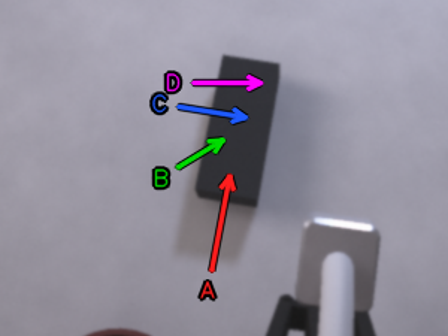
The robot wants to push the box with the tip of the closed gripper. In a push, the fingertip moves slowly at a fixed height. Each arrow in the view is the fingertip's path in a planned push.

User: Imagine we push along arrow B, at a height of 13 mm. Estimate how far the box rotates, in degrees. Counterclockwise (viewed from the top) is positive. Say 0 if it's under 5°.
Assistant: 18
